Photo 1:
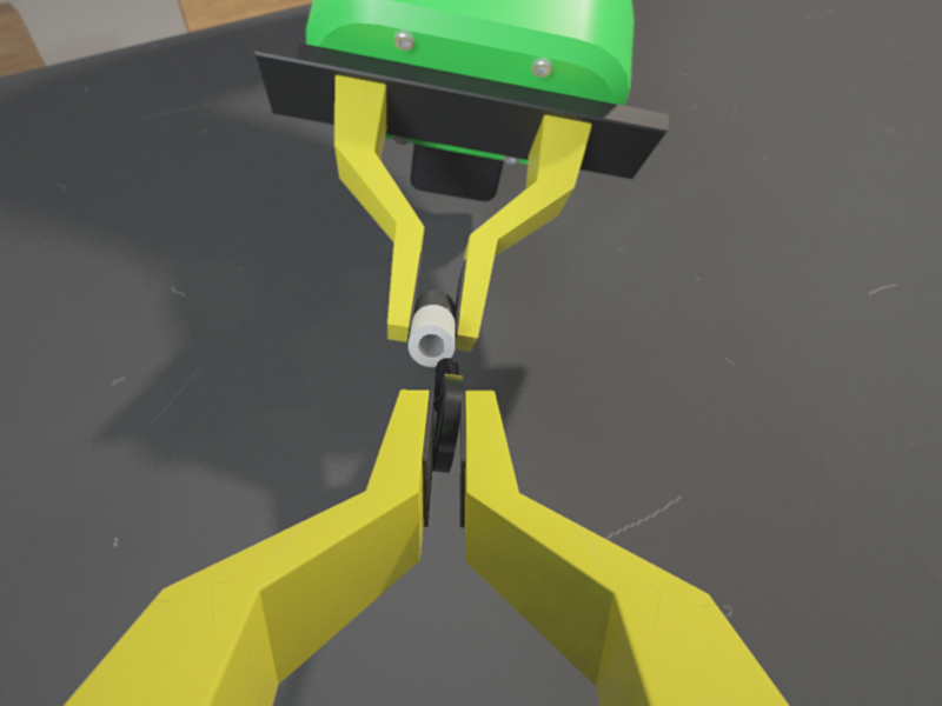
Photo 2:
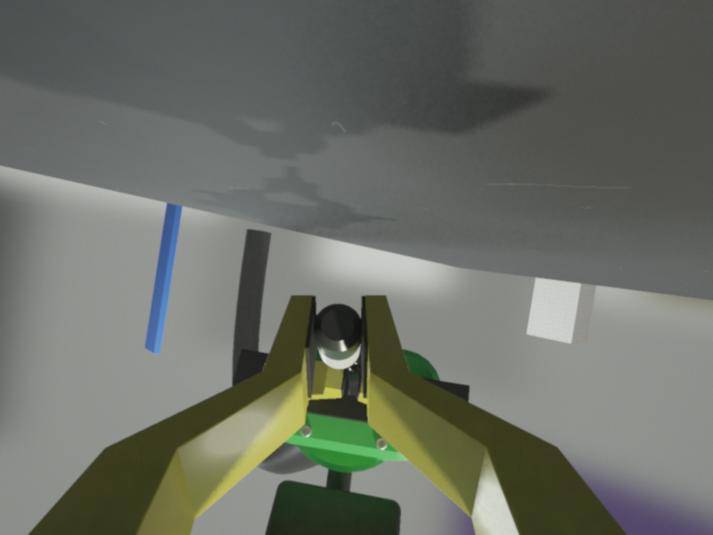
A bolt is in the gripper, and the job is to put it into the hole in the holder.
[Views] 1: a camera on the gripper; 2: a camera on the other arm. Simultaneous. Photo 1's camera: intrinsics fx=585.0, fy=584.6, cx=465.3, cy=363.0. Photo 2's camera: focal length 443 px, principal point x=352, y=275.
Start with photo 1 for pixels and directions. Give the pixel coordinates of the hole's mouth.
x=431, y=346
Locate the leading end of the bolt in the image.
x=447, y=367
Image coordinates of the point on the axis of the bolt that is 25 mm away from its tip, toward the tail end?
x=446, y=435
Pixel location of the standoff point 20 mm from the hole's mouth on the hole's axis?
x=427, y=391
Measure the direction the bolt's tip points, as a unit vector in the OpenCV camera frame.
[-0.02, -0.46, 0.89]
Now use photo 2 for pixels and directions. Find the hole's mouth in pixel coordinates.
x=339, y=348
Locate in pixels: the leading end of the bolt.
x=353, y=355
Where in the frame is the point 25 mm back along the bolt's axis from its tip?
x=353, y=369
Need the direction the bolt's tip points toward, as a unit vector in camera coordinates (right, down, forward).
[0.00, -0.36, -0.93]
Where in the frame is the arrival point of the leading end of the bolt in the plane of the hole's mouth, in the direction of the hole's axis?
x=354, y=348
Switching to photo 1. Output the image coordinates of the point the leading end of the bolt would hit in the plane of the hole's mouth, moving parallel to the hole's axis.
x=447, y=348
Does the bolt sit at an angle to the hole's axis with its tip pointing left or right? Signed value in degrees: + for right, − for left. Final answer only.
-1
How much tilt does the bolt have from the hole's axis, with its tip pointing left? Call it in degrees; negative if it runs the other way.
1
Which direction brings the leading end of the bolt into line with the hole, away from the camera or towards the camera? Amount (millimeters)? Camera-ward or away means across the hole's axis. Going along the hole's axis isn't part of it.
Towards, 0.4 mm
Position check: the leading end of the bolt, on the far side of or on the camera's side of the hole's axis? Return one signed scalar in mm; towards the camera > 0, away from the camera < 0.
-0.4
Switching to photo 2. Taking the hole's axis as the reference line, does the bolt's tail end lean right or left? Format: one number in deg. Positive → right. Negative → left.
1
